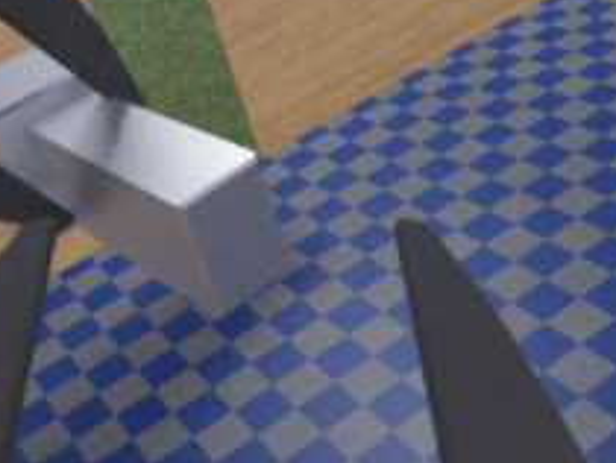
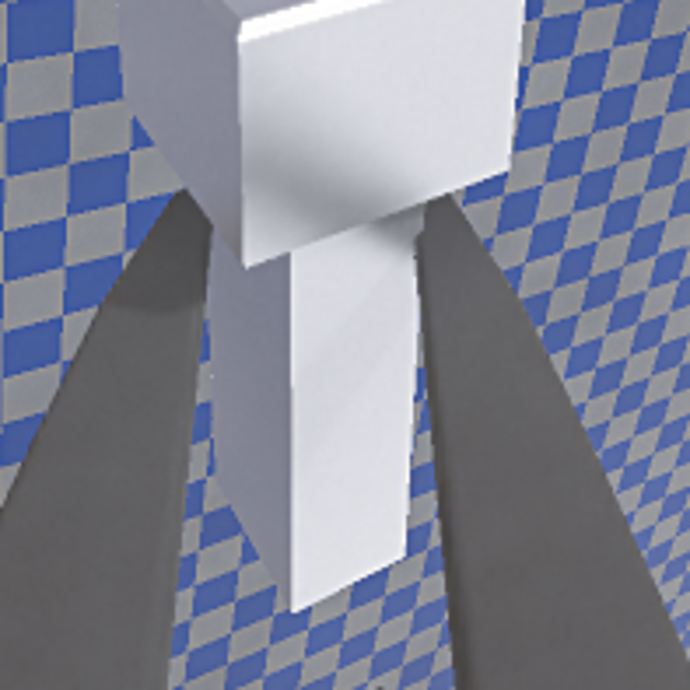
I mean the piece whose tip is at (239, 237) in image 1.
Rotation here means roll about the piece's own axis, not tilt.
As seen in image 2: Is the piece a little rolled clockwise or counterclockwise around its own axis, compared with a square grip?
Counterclockwise
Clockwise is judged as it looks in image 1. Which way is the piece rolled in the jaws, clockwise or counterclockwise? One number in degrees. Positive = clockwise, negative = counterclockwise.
29
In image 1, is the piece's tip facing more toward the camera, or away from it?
Toward
